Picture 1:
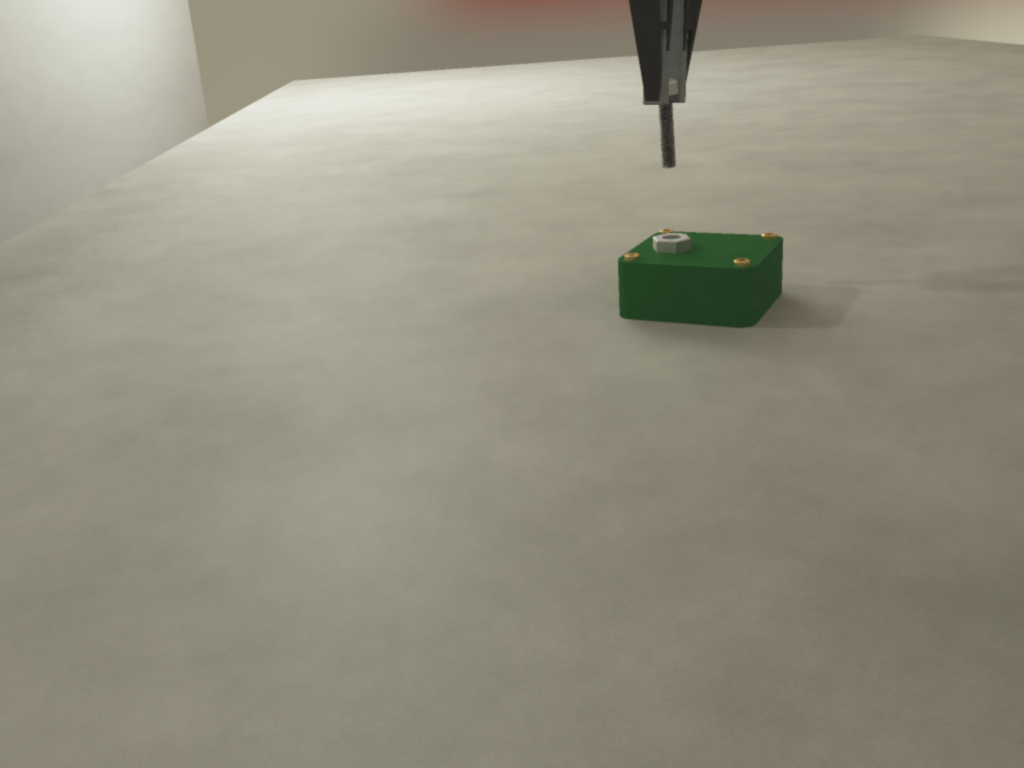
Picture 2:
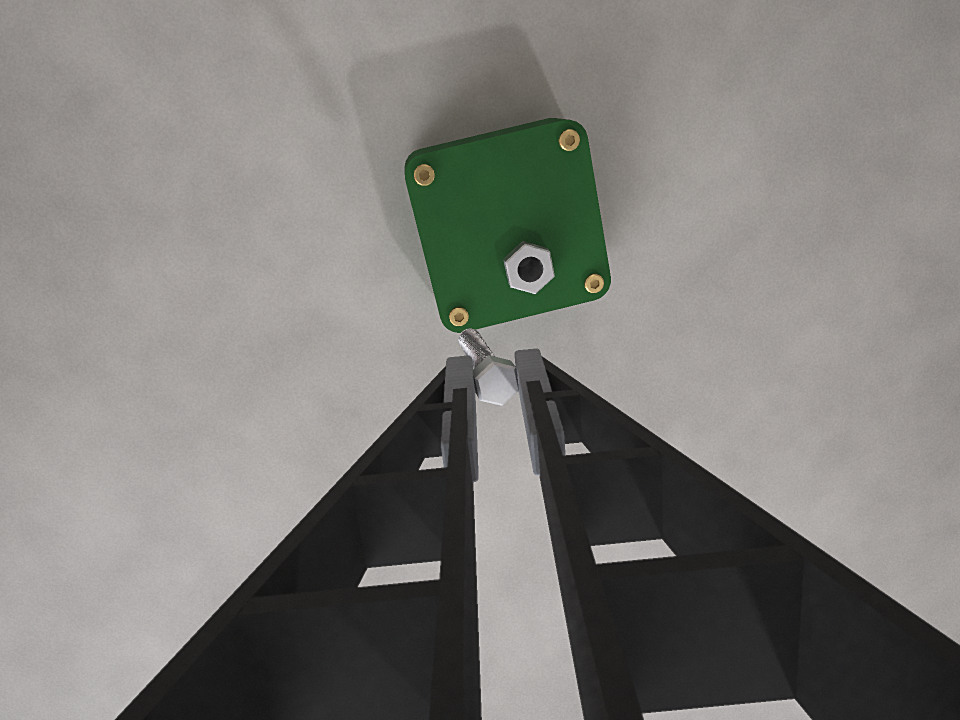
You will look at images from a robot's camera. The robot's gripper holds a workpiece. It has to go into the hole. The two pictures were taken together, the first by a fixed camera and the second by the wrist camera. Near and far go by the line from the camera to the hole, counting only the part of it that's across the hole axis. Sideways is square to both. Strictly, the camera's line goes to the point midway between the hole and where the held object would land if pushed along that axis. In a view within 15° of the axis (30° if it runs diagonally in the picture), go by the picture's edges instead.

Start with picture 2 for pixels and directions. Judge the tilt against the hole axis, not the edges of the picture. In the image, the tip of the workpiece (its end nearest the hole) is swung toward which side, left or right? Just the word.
left

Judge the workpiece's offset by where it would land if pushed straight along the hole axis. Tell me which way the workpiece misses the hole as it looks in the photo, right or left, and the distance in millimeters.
Left, 23 millimeters

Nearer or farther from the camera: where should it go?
nearer

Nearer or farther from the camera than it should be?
farther
